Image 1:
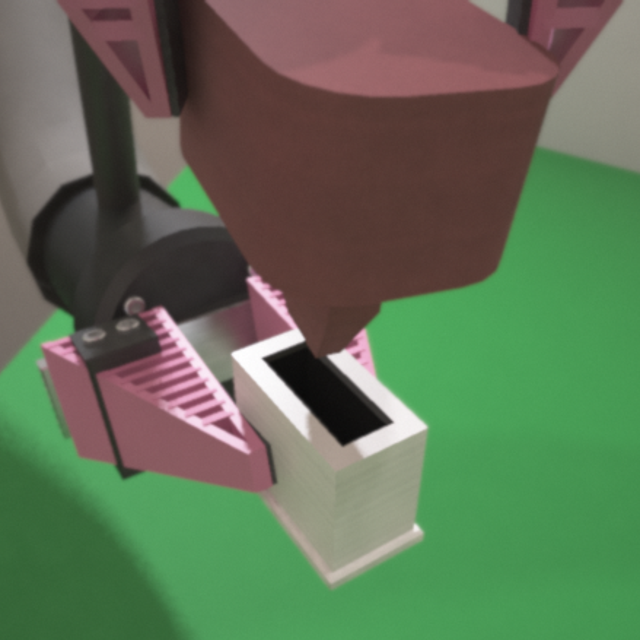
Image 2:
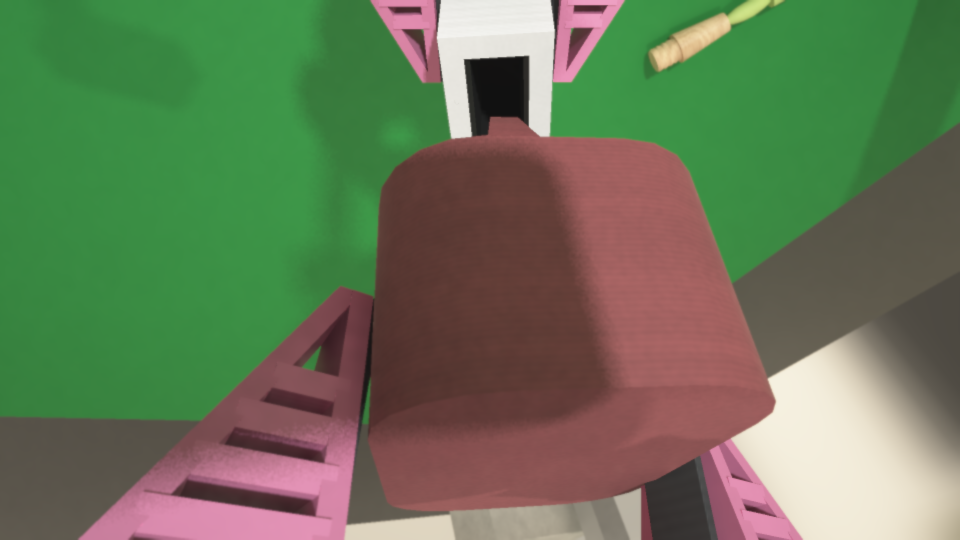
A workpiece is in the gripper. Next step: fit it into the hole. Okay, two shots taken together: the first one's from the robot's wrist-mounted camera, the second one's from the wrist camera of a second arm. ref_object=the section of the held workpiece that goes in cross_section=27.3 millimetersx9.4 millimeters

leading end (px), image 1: [313, 332]
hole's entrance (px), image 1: [324, 388]
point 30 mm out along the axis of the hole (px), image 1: [325, 252]
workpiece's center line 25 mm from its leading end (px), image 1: [327, 211]
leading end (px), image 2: [499, 147]
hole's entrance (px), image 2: [499, 124]
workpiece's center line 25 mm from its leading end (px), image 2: [513, 261]
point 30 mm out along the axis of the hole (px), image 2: [501, 241]
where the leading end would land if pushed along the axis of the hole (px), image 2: [498, 108]
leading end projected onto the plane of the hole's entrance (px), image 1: [313, 377]
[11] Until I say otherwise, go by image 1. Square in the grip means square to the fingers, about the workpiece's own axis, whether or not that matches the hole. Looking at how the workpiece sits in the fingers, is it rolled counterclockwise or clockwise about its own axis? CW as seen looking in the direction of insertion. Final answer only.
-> counterclockwise
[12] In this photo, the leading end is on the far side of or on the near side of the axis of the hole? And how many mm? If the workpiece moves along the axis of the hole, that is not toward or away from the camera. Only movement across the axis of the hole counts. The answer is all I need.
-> far side, 3.2 mm
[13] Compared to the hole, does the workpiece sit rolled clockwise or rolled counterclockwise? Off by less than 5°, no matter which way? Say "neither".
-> clockwise
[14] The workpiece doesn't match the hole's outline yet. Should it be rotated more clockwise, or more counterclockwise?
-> It should be rotated more counterclockwise.
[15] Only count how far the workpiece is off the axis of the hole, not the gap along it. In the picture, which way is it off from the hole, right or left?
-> left
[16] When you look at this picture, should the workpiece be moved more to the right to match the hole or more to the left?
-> right
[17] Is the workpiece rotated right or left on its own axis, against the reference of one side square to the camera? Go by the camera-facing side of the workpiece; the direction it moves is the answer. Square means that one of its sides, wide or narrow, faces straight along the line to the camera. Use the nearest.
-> right
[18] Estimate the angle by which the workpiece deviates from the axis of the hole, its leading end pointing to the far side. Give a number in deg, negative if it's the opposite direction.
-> 1
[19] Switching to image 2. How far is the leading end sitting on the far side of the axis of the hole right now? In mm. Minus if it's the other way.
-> -3.8
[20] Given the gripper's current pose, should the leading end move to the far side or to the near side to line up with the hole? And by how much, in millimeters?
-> far side, 3.8 mm
